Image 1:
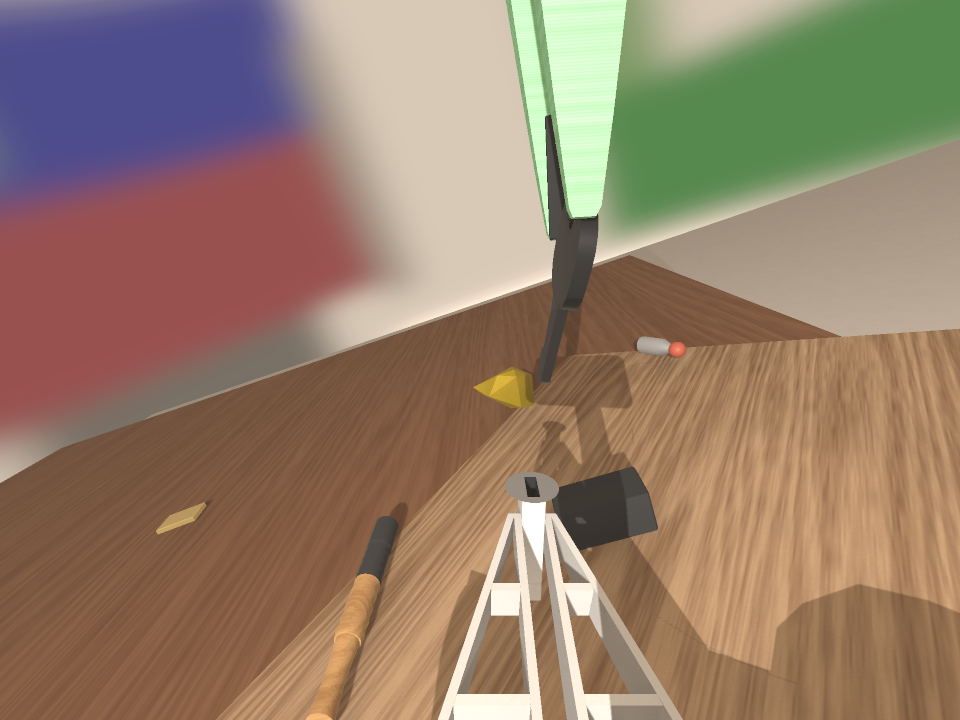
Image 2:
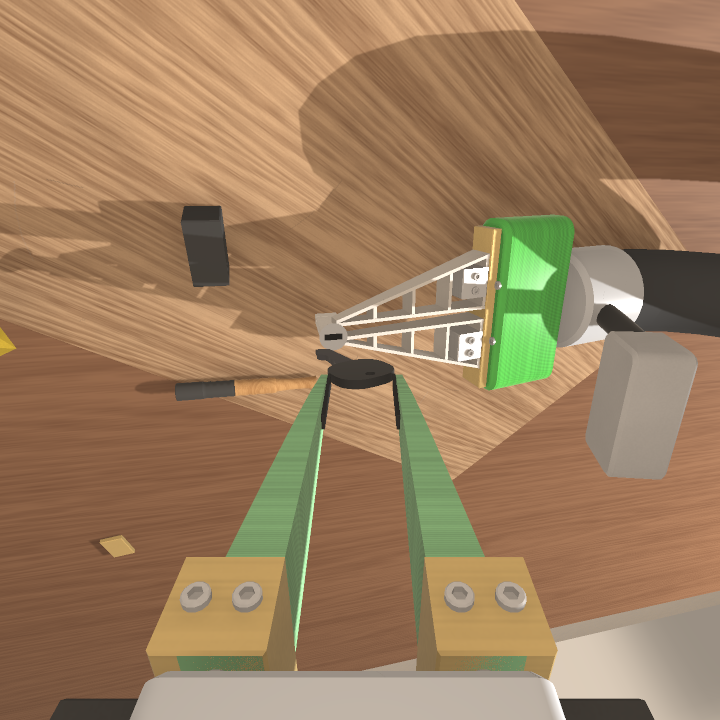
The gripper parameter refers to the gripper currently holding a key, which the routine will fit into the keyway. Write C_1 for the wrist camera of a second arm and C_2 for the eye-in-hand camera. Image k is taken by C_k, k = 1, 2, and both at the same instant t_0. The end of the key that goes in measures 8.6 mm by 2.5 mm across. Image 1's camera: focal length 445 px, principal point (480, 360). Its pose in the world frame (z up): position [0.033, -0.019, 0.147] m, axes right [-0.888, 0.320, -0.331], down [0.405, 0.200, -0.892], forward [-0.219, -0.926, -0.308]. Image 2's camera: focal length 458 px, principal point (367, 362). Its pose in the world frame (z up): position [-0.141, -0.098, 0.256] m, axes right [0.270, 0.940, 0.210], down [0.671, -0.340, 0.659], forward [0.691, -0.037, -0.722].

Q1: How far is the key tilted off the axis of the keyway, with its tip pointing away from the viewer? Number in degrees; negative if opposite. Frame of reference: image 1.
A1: 19
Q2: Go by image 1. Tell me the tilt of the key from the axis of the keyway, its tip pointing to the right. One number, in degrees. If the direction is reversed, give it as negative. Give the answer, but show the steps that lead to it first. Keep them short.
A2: Tip at (541, 379)
30 mm back along its center line: (565, 282)
If it were straight, that would be at (546, 269)
The difference has a component of 17.7 px to the right
At about 4.15 px/mm, that's 17.7 / 4.15 = 4.3 mm
Its back end leans asin(4.3 / 30) = 8° that way, so its tip points to the left
Final answer: -8
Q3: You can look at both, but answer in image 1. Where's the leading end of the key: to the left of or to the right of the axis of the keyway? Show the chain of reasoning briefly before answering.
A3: Tip at (541, 379), keyway at (531, 486)
Gap along the axis ≈ 27.0 mm
Pushed straight in, it lands at (537, 465)
Its miss has a component of 5.2 px to the right
Scale that way ≈ 3.57 px/mm
Offset = 5.2 / 3.57 = 1.5 mm
Final answer: Right
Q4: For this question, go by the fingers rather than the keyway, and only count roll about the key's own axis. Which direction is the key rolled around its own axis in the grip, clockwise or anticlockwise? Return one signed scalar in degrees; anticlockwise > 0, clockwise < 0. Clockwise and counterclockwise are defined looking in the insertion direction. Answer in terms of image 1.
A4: 3
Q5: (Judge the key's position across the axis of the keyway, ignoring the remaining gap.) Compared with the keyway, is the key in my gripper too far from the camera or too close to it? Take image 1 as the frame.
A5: It's too far from the camera.
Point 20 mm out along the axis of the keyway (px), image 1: (534, 419)
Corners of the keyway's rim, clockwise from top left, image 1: (524, 477), (535, 477), (540, 496), (527, 496)
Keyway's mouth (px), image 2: (333, 336)
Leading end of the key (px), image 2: (318, 351)
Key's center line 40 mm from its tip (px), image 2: (363, 374)
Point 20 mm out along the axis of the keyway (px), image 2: (339, 350)
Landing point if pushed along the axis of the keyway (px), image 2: (312, 332)
